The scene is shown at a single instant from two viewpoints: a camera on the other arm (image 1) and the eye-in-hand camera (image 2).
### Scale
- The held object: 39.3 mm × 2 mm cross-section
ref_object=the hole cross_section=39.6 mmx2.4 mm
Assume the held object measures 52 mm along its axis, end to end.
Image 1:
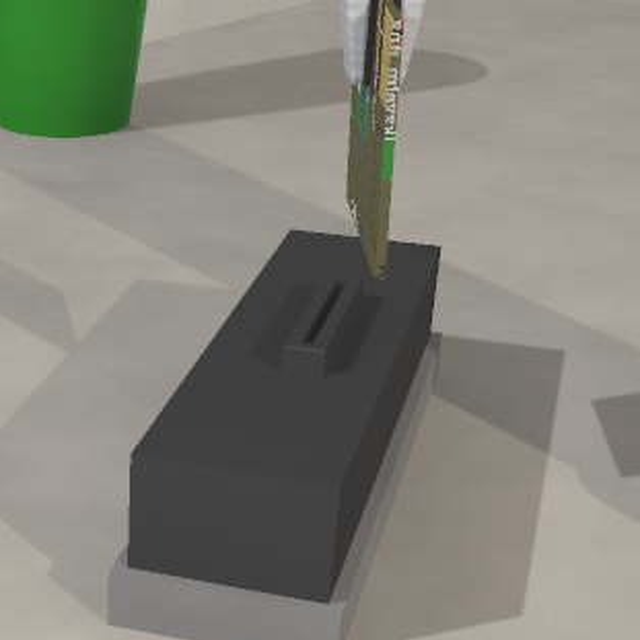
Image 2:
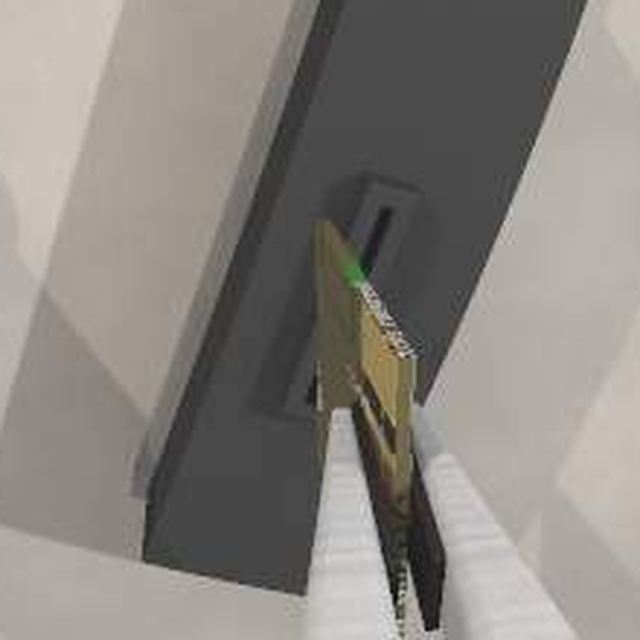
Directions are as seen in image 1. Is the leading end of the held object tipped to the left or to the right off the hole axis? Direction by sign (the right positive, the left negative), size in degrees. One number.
2
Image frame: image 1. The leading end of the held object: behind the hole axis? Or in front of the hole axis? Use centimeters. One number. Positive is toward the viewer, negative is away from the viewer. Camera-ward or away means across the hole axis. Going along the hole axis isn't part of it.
0.36
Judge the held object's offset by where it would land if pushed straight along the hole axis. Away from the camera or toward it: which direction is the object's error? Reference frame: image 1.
Toward the camera.
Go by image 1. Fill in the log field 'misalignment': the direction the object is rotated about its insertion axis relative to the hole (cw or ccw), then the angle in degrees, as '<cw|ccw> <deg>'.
ccw 19
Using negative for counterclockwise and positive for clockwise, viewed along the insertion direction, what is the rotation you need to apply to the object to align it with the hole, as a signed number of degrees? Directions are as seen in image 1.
+19°
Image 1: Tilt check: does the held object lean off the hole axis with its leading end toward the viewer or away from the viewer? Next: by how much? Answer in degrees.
away, 8°
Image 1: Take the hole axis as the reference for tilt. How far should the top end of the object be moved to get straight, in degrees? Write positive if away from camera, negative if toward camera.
+8°
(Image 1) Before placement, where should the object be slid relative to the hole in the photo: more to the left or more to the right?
It should be slid more to the left.
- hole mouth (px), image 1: [325, 310]
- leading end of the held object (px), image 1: [364, 237]
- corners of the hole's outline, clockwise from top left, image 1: [336, 280], [347, 281], [312, 343], [301, 342]
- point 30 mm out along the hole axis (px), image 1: [337, 175]
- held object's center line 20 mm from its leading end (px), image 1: [370, 147]
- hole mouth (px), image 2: [347, 311]
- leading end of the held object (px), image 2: [323, 342]
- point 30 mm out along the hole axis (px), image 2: [373, 407]
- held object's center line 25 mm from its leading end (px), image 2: [353, 413]
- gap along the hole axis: 1.82 cm
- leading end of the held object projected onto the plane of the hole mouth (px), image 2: [312, 288]
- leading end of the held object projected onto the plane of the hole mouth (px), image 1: [356, 318]
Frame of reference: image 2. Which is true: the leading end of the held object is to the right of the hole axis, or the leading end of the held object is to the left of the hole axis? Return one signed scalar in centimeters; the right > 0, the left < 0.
-0.49
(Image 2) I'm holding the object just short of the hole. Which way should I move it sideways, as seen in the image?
Right.
